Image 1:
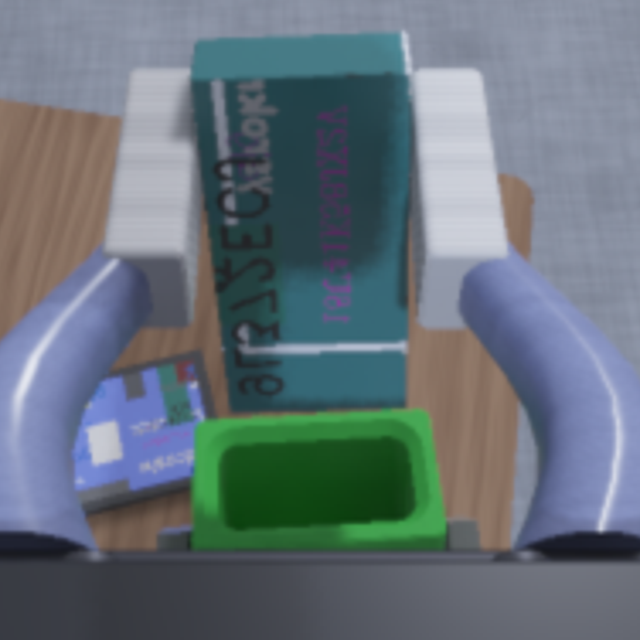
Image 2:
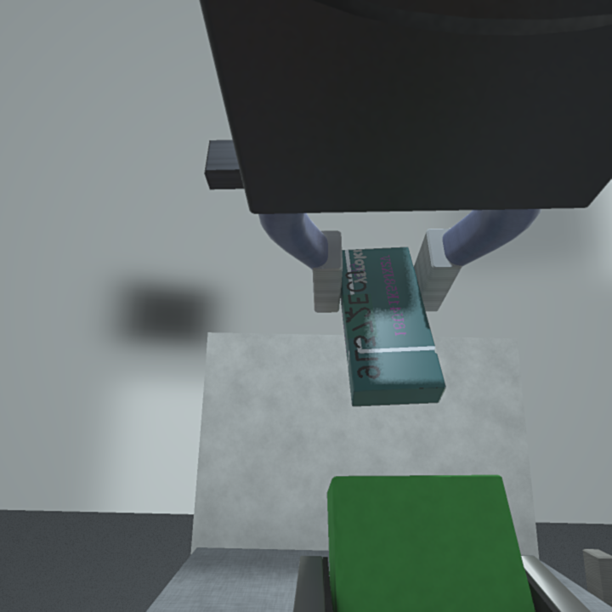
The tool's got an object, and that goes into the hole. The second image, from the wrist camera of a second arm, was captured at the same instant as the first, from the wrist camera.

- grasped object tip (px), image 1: [317, 387]
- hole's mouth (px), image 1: [315, 474]
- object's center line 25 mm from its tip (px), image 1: [310, 254]
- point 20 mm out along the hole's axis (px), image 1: [313, 399]
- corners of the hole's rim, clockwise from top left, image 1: [217, 438], [407, 428], [419, 513], [216, 525]
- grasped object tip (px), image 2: [397, 397]
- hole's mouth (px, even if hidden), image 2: [407, 484]
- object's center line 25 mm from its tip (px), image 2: [384, 325]
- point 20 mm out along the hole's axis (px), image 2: [396, 405]
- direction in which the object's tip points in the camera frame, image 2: [0.03, 0.77, -0.63]
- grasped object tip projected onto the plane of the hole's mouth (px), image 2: [409, 484]
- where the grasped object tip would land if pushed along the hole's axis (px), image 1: [319, 472]
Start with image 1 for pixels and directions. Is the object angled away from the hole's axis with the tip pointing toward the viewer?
yes
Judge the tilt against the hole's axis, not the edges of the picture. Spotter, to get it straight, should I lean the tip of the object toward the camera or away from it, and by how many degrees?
Away from the camera, 7°
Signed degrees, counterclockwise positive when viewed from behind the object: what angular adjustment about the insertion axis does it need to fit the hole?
+3
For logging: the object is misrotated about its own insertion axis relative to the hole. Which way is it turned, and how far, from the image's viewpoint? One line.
clockwise 3 degrees
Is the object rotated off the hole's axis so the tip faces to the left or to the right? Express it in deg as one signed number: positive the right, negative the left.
1
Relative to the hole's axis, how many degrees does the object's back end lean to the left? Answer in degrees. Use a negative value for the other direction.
1
